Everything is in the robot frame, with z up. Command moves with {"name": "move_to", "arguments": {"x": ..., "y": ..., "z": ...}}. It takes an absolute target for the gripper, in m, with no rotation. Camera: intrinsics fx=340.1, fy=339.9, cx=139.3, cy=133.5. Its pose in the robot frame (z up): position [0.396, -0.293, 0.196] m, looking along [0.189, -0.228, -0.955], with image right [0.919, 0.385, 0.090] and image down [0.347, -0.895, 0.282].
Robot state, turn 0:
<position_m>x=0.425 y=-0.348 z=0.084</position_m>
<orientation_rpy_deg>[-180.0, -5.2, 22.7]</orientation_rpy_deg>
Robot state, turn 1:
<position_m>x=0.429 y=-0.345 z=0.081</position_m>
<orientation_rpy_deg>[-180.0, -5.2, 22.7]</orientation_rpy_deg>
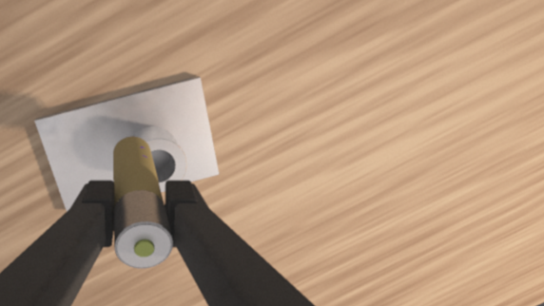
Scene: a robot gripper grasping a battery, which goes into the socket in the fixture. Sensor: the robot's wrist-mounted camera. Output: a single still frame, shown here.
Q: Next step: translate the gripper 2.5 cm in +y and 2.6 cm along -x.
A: {"name": "move_to", "arguments": {"x": 0.403, "y": -0.320, "z": 0.081}}
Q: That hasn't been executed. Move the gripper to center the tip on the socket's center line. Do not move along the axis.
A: {"name": "move_to", "arguments": {"x": 0.447, "y": -0.350, "z": 0.081}}
